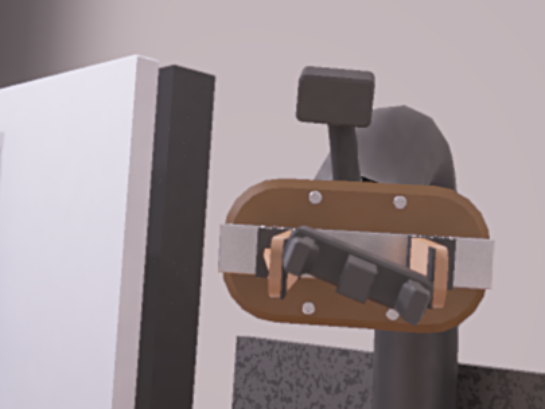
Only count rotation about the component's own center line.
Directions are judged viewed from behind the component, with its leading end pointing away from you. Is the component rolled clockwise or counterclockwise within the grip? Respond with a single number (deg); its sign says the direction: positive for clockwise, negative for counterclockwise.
-19
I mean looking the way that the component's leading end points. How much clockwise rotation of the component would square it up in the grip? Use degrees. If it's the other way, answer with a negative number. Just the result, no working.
19
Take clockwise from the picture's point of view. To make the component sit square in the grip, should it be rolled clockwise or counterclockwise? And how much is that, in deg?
counterclockwise, 19 deg
